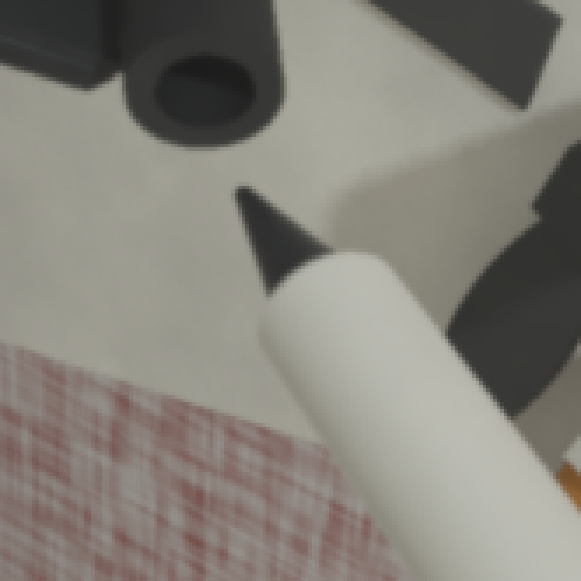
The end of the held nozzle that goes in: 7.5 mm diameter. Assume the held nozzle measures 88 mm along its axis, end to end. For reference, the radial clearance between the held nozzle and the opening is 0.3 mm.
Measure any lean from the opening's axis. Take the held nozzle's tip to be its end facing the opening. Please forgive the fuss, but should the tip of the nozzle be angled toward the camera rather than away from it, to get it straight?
Yes

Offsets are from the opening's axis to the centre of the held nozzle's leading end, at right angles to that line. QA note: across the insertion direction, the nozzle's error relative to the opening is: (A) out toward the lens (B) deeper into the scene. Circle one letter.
B

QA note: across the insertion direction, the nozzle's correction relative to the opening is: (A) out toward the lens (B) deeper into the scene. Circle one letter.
A

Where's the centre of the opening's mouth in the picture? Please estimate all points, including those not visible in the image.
[205, 92]

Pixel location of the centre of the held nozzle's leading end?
[242, 192]

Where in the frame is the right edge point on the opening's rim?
[255, 88]

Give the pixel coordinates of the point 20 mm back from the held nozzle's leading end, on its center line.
[349, 341]

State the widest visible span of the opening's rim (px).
101

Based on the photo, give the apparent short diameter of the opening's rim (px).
73

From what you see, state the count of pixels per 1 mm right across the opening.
12.6

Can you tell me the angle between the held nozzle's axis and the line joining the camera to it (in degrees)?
41

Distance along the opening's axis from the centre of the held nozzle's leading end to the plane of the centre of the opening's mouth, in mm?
12 mm

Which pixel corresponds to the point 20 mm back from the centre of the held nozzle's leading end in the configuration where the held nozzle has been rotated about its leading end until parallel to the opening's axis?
[262, 382]

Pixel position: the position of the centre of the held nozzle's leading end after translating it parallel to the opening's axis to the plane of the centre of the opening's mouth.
[232, 98]

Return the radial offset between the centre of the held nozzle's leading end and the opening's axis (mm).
2
